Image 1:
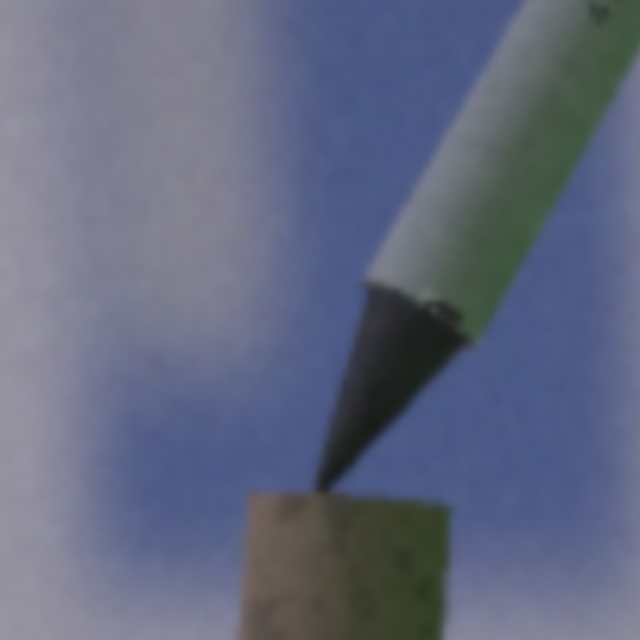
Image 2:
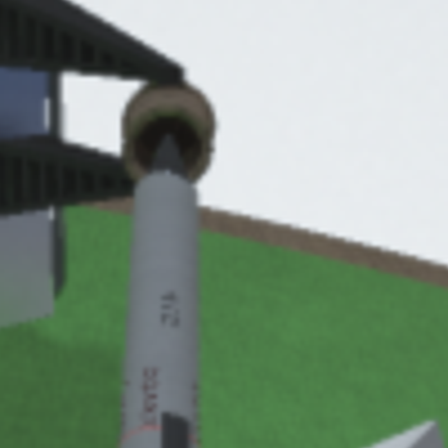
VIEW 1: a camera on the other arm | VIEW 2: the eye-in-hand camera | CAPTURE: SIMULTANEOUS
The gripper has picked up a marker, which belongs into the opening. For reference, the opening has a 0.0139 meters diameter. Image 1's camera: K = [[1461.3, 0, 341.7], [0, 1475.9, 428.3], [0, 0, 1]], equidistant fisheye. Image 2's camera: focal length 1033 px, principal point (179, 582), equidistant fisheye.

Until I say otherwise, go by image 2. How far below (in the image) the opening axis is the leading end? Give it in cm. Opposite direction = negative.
-0.30

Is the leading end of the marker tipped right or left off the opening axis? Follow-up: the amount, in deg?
0.9° right

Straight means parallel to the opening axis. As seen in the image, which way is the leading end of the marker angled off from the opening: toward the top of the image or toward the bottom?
top
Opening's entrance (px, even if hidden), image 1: (349, 501)
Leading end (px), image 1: (317, 493)
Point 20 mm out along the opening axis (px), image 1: (363, 286)
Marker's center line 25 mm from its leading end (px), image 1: (449, 260)
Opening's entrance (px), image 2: (167, 149)
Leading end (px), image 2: (168, 136)
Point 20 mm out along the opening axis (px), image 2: (167, 171)
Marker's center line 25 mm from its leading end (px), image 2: (166, 216)
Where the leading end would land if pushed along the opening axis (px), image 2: (168, 135)
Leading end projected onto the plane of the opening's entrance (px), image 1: (317, 499)

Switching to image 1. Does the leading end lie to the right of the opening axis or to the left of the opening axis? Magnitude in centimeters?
0.30 cm left

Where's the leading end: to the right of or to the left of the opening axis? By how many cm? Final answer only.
0.30 cm left
